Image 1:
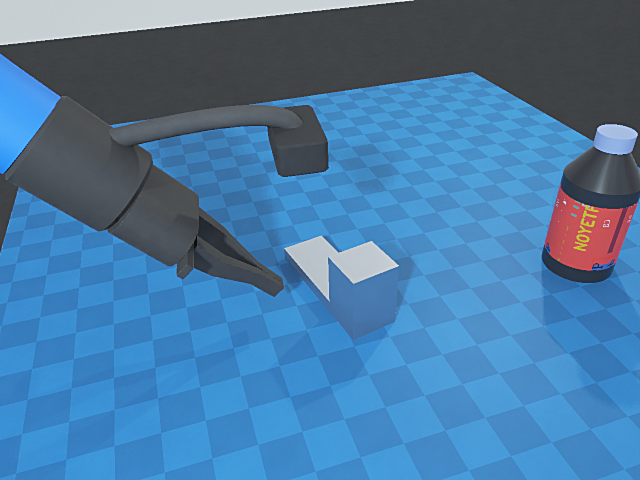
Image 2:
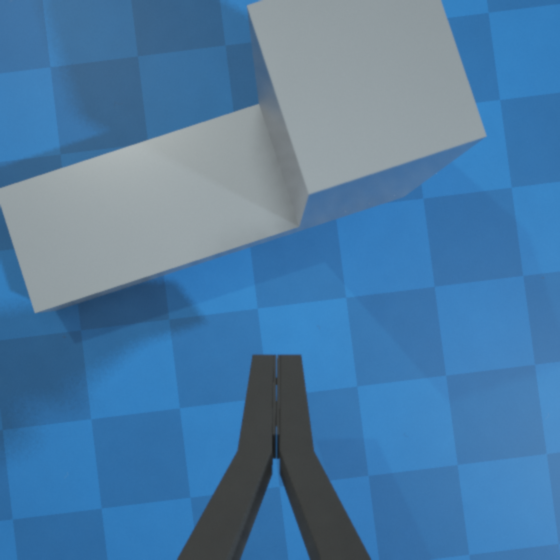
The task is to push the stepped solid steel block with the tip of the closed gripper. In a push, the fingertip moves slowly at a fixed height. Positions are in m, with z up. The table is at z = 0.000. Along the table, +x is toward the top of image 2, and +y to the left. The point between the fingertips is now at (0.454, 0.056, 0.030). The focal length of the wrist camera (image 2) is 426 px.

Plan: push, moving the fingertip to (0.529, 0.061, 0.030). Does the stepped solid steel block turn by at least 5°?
No

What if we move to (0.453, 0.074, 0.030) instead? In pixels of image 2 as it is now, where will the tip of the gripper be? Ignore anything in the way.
(214, 371)

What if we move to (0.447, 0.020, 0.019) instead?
(395, 385)
